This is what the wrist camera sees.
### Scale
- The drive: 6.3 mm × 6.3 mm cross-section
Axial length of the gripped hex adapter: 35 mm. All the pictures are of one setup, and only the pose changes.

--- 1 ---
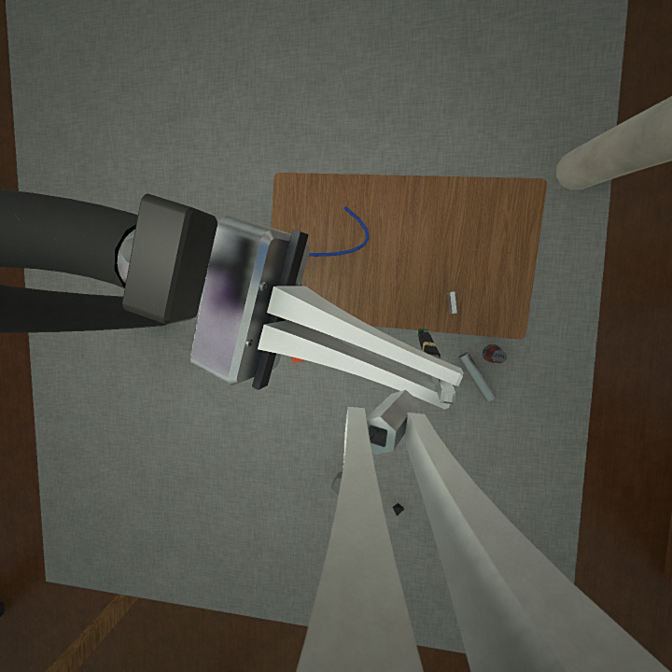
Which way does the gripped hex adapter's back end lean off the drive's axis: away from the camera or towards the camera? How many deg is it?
5 deg towards
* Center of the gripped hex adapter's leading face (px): [403, 404]
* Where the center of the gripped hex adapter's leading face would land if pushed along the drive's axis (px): [403, 398]

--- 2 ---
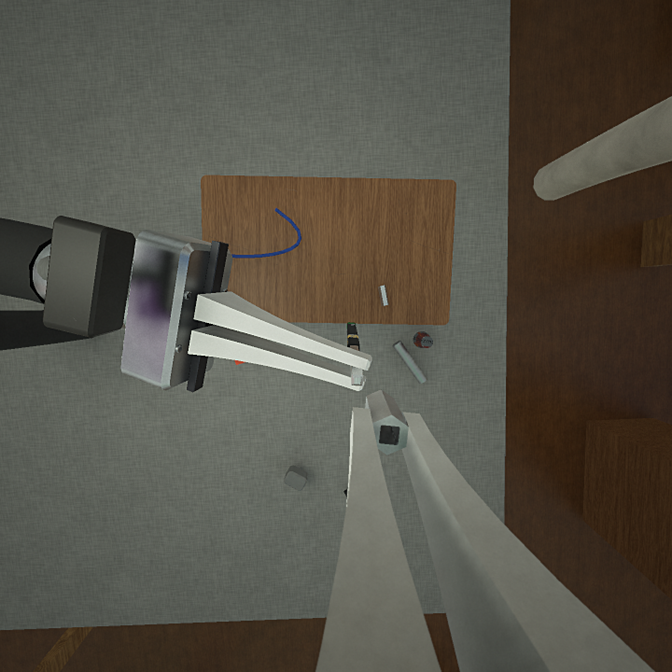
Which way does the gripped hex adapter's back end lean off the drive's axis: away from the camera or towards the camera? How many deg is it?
6 deg towards
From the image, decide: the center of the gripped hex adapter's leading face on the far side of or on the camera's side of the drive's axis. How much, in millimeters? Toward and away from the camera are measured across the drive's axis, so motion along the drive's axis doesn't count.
3 mm to the far side
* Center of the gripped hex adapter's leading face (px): [379, 404]
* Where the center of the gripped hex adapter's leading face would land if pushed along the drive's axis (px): [373, 383]

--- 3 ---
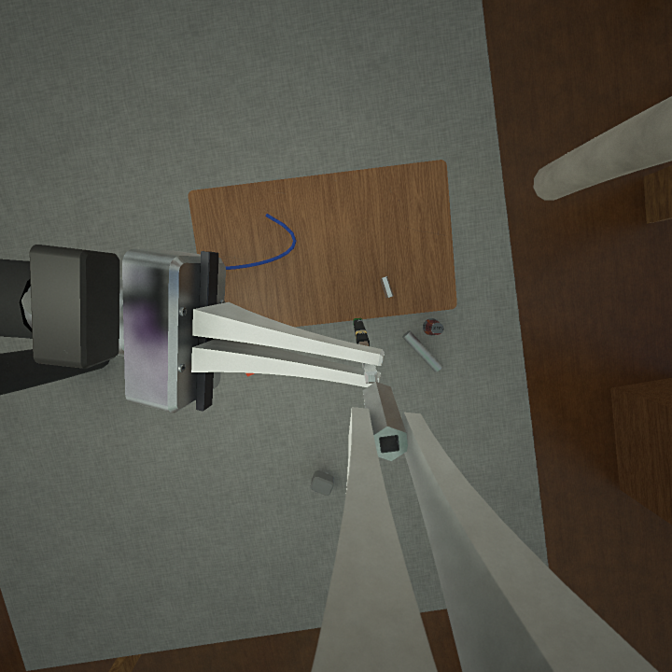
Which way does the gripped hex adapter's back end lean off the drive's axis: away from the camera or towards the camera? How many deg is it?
7 deg away
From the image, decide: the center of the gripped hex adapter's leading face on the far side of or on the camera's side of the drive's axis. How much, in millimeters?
2 mm to the far side
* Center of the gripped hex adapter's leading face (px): [377, 395]
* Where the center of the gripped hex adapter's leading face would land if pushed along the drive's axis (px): [373, 381]

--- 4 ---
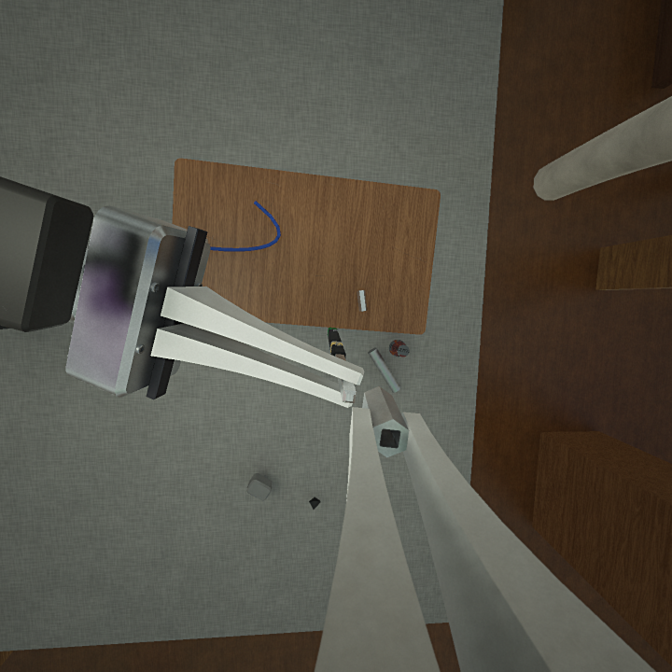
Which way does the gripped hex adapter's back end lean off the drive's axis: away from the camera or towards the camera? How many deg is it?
1 deg towards
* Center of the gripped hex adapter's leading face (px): [377, 401]
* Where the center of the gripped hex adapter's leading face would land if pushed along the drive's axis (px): [373, 393]

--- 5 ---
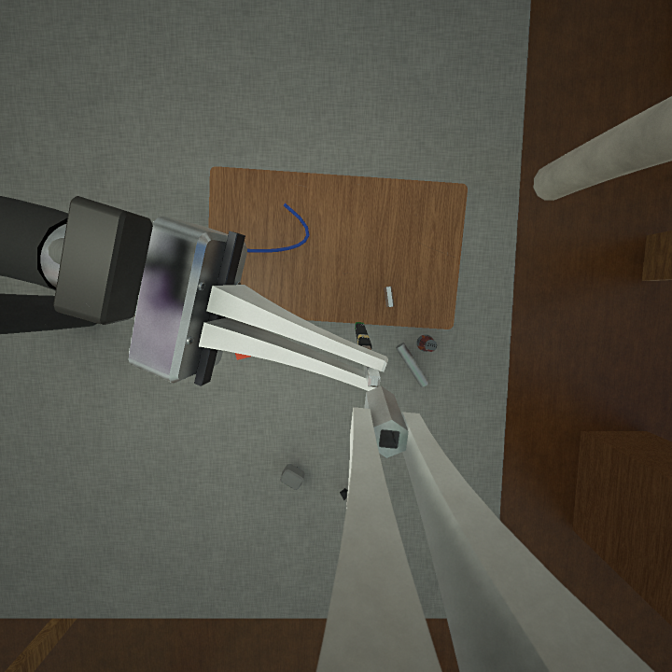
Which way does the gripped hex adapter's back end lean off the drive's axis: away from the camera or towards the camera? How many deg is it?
0 deg
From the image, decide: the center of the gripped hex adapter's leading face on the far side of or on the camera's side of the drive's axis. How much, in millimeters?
0 mm
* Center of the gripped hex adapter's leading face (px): [379, 400]
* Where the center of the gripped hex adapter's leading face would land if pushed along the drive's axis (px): [374, 382]

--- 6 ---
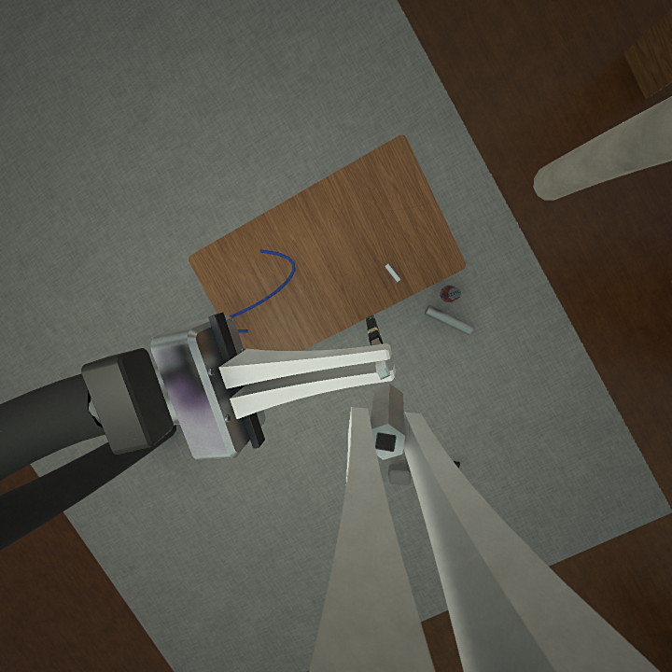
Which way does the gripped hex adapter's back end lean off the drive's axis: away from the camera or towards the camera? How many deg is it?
2 deg away
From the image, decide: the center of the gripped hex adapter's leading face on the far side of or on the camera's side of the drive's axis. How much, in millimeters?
1 mm to the camera's side
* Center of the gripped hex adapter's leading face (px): [387, 398]
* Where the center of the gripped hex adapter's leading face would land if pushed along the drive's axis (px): [381, 372]

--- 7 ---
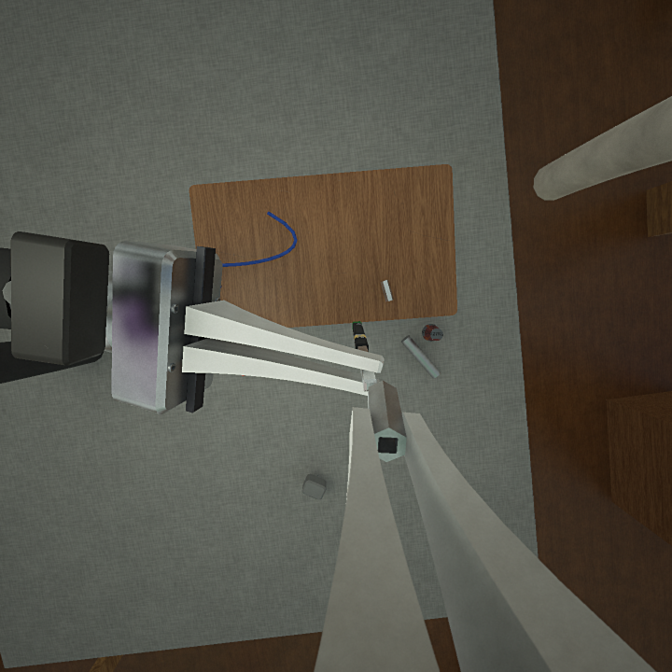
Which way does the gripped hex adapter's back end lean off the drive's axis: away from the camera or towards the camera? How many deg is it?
8 deg away
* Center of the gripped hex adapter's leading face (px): [381, 394]
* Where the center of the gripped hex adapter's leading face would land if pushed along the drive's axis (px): [379, 386]

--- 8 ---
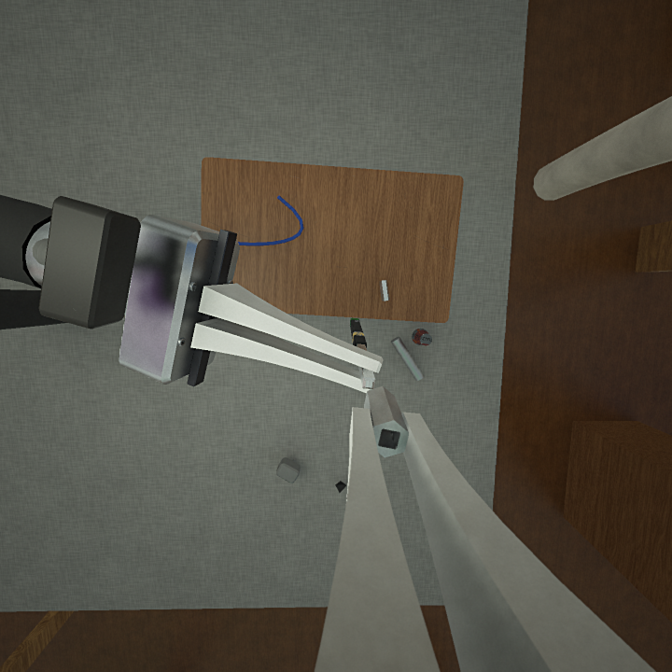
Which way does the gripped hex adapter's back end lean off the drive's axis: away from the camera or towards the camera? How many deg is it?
2 deg towards
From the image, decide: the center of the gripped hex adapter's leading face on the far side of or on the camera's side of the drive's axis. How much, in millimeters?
0 mm
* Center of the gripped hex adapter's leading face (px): [379, 400]
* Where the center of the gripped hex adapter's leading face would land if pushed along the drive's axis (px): [373, 382]
